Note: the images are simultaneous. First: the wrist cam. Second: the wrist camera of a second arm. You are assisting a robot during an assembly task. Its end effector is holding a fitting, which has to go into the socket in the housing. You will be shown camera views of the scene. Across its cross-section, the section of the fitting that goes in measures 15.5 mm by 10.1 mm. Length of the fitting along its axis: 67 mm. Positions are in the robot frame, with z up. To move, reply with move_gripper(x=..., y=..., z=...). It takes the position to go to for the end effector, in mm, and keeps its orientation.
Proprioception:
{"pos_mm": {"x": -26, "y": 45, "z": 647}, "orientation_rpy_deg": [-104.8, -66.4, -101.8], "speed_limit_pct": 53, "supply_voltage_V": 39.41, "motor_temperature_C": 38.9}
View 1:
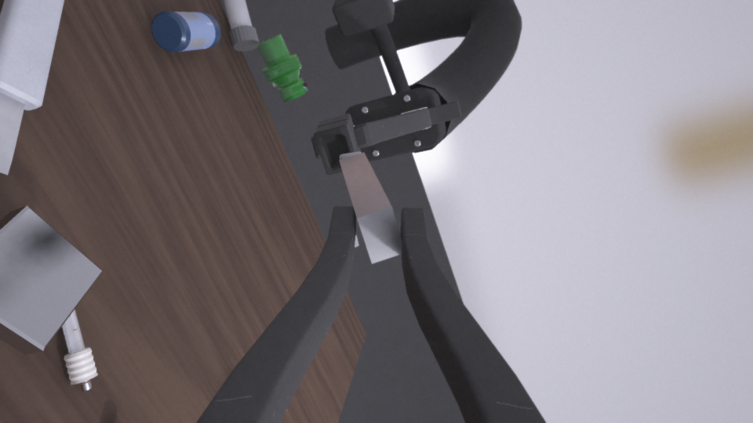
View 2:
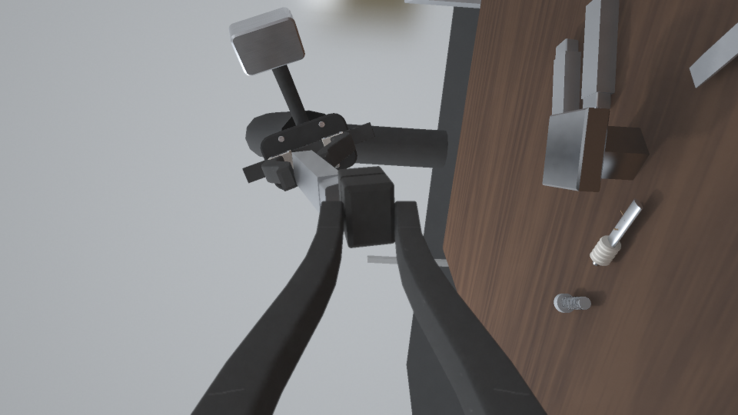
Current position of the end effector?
{"x": -26, "y": 45, "z": 647}

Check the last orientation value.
[-104.8, -66.4, -101.8]

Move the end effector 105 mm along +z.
move_gripper(x=-26, y=45, z=752)
